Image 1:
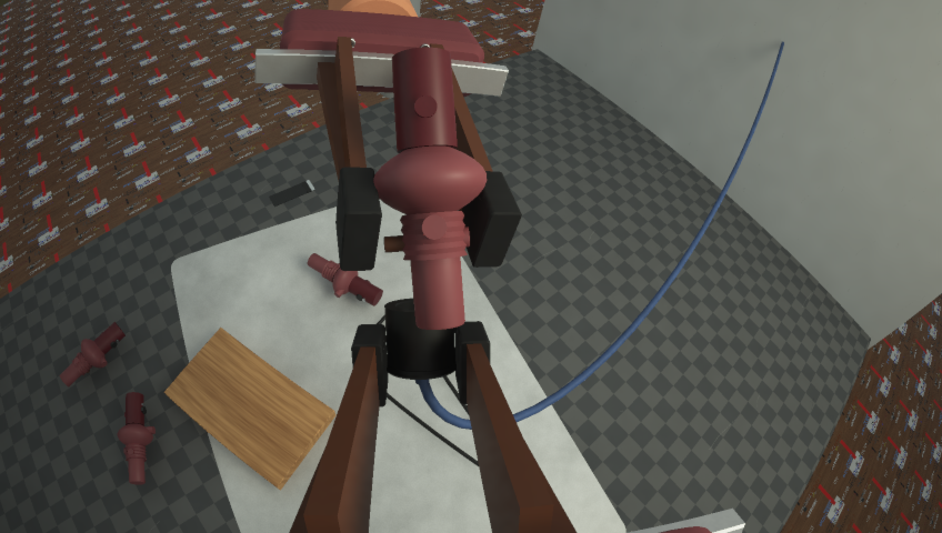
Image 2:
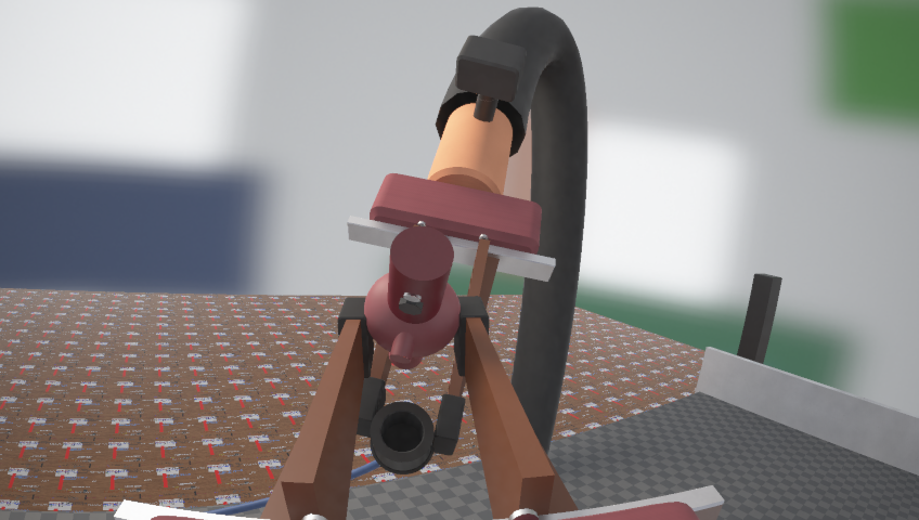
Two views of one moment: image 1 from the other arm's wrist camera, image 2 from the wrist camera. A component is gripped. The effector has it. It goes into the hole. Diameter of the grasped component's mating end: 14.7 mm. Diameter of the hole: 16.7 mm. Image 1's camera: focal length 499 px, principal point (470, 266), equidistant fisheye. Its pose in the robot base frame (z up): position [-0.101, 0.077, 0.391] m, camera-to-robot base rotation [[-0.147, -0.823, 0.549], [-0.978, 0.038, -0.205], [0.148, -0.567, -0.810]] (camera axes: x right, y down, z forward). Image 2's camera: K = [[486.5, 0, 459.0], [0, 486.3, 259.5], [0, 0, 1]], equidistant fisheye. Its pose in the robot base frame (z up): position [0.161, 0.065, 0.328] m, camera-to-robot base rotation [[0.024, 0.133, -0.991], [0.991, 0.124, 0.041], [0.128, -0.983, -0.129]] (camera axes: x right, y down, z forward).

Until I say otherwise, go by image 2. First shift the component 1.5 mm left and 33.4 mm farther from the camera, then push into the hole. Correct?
No. That move goes the wrong way. Tilt the component's rear end 3° left and 3° farther from the camera, pivoting on its tip. Move the component 1.5 mm left and 33.4 mm closer to the camera. Then guide it straight in.
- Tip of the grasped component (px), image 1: (440, 324)
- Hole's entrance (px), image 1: (419, 304)
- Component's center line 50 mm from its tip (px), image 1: (427, 154)
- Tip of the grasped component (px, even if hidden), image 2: (405, 353)
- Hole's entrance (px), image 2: (402, 431)
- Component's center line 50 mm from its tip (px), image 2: (414, 300)
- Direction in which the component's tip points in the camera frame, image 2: [-0.15, 0.51, 0.84]
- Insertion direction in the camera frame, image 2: [-0.10, 0.56, 0.82]
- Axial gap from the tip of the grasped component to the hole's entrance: 0.6 mm
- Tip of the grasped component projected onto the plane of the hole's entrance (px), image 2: (405, 354)
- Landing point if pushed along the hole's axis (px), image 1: (440, 326)
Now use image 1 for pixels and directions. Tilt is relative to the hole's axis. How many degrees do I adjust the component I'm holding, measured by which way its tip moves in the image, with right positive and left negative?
-3°
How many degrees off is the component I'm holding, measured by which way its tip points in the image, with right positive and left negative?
3°
